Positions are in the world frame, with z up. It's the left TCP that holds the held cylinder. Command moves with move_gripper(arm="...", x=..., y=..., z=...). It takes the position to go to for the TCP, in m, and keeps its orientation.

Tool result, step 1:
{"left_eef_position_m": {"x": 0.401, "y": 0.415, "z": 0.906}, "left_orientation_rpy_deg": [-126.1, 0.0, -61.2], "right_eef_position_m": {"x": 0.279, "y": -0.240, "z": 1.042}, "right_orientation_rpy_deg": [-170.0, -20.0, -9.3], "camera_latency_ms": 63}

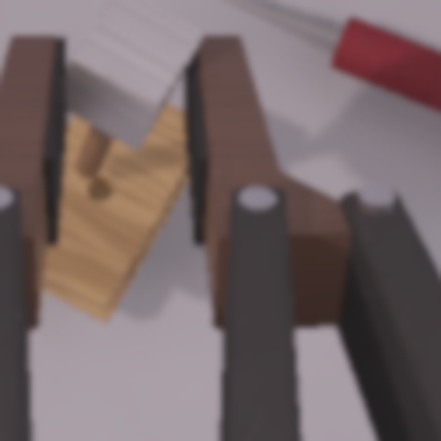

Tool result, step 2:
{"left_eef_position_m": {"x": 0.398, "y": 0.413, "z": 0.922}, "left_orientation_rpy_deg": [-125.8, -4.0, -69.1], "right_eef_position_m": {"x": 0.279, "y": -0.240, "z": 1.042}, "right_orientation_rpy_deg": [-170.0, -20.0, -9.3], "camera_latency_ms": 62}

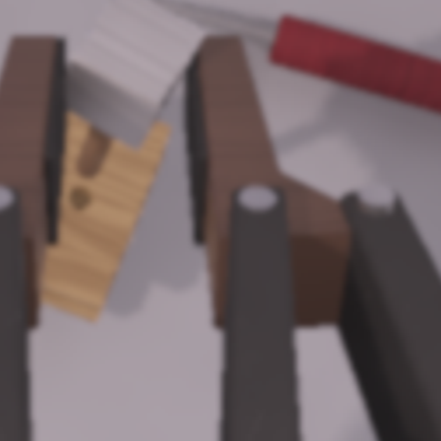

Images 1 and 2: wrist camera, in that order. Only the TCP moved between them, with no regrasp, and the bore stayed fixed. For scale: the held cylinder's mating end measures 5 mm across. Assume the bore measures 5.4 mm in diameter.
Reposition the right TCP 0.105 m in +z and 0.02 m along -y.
move_gripper(arm="right", x=0.279, y=-0.260, z=1.147)
